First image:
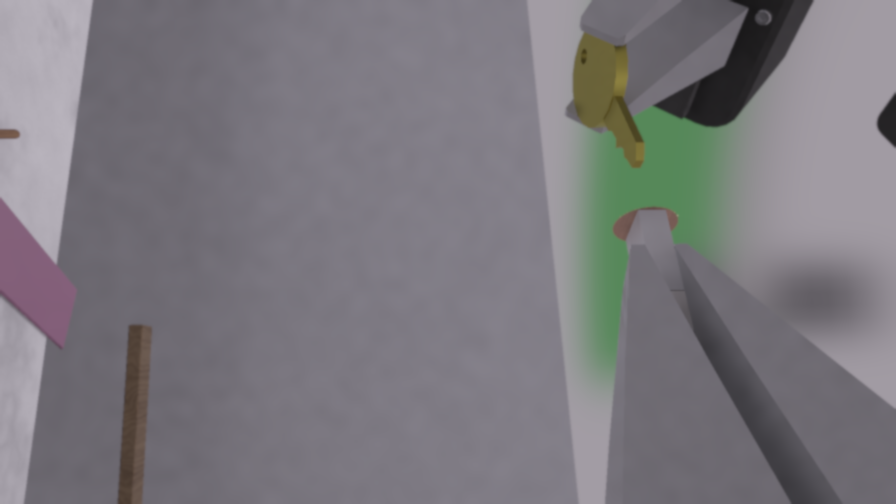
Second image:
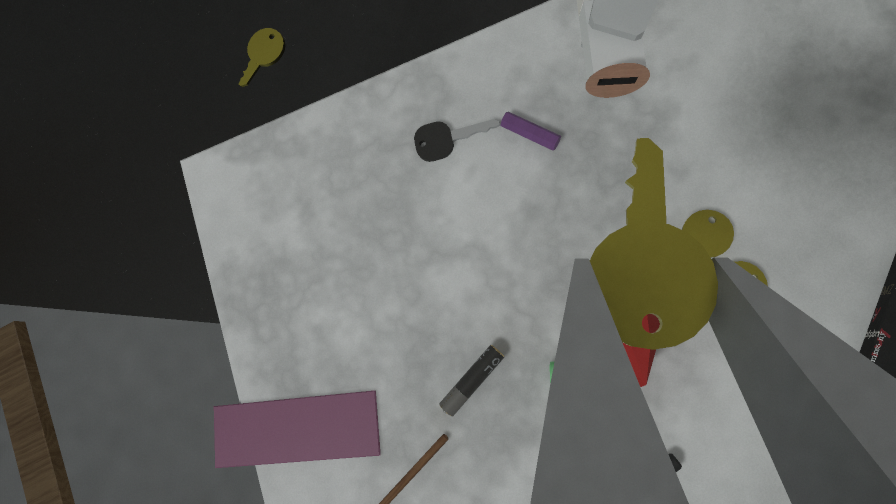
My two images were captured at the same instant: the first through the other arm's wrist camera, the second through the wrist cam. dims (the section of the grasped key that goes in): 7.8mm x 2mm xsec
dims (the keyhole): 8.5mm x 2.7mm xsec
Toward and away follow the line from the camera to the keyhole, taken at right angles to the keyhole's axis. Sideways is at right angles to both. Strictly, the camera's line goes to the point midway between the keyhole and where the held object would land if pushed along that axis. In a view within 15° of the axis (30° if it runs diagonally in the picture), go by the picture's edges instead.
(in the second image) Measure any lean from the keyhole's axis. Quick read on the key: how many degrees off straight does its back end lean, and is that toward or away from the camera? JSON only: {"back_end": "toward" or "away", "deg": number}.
{"back_end": "away", "deg": 7.4}
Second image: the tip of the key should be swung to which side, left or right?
left
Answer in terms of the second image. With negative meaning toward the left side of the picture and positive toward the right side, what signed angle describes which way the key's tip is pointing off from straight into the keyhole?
+5.6°
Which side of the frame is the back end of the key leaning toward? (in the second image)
Left
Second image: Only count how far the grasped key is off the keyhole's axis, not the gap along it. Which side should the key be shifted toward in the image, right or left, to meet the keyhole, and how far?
Left, 3 mm
